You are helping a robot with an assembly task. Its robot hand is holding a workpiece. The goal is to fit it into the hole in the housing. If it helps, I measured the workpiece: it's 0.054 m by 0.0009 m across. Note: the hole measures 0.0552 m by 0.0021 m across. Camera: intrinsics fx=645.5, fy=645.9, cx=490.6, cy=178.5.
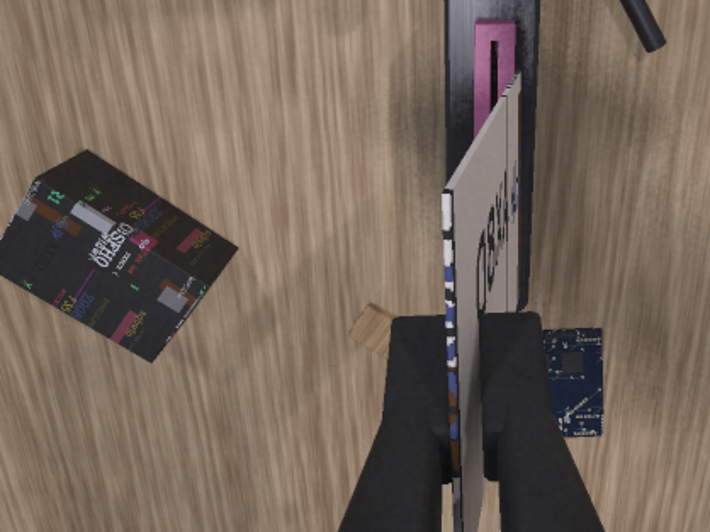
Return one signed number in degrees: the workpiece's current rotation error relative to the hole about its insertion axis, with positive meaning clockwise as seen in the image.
-2
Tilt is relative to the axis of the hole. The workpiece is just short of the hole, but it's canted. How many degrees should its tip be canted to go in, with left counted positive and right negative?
+6°
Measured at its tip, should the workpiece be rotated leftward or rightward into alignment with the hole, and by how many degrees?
Leftward, 6°
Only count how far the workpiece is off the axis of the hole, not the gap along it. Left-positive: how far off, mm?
-6.5 mm
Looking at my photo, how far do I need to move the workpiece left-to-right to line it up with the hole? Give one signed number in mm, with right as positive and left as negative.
-6.5 mm
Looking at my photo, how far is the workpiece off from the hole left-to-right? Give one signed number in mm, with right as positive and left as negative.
+6.5 mm
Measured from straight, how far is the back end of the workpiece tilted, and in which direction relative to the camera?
4°, toward the camera
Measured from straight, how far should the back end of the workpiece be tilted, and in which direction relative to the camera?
4°, away from the camera
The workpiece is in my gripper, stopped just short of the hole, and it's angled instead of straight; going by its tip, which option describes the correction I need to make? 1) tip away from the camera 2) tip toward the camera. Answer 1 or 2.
2
